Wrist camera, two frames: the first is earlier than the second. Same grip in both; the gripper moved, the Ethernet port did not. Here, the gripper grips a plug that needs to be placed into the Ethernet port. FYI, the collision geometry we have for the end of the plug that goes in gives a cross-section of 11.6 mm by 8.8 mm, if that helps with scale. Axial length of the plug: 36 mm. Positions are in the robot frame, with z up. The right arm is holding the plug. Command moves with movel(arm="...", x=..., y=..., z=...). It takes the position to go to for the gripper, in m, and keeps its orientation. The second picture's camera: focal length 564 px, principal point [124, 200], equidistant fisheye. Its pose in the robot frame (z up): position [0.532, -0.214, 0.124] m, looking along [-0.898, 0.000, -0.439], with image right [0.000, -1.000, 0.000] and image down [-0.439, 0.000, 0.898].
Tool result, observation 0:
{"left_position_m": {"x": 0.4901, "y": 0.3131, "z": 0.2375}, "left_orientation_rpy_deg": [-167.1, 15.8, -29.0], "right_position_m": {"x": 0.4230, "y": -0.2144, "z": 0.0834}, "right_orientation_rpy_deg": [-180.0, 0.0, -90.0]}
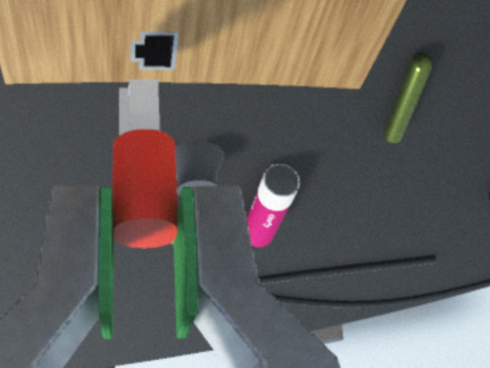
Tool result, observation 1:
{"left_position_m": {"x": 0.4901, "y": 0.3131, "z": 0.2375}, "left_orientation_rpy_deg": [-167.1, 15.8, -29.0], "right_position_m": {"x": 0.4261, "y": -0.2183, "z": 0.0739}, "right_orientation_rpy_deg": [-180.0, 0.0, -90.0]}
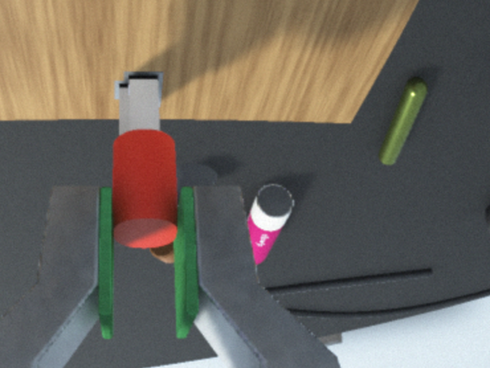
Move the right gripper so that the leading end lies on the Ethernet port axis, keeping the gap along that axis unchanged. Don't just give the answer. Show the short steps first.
Now at {"x": 0.4261, "y": -0.2183, "z": 0.0739}
Move by {"x": 0.0000, "y": -0.0001, "z": 0.0000}
x: 0.4261 + 0.0000 = 0.4261
y: -0.2183 - 0.0001 = -0.2184
z: 0.0739 + 0.0000 = 0.0739
Answer: movel(arm="right", x=0.4261, y=-0.2184, z=0.0739)
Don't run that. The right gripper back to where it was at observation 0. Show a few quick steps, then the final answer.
Now at {"x": 0.4261, "y": -0.2183, "z": 0.0739}
Move by {"x": -0.0031, "y": 0.0039, "z": 0.0095}
x: 0.4261 - 0.0031 = 0.4230
y: -0.2183 + 0.0039 = -0.2144
z: 0.0739 + 0.0095 = 0.0834
Answer: movel(arm="right", x=0.4230, y=-0.2144, z=0.0834)
